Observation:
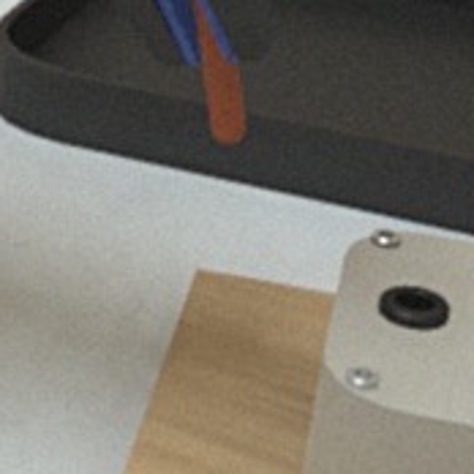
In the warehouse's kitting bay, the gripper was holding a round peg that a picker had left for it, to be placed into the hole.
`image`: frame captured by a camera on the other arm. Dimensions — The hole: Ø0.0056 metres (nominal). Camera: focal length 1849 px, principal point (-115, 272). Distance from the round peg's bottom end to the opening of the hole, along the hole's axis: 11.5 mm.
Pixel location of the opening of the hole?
(415, 300)
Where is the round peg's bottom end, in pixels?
(230, 142)
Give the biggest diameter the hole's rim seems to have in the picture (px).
41 px
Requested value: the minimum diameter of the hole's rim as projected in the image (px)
18 px
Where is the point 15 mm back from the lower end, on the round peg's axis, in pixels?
(217, 43)
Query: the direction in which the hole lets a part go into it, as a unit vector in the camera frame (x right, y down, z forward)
[-0.04, 0.88, 0.48]
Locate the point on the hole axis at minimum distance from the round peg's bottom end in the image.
(430, 227)
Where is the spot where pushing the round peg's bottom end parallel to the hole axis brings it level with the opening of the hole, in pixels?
(220, 211)
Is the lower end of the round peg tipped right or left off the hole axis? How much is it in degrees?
Right, 17°
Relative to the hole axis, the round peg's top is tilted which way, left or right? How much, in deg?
Left, 17°
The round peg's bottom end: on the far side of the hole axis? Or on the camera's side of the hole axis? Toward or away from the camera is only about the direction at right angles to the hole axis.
Far side
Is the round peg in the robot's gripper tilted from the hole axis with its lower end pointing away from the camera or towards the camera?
Towards
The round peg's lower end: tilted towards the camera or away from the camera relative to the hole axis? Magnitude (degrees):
Towards, 13°
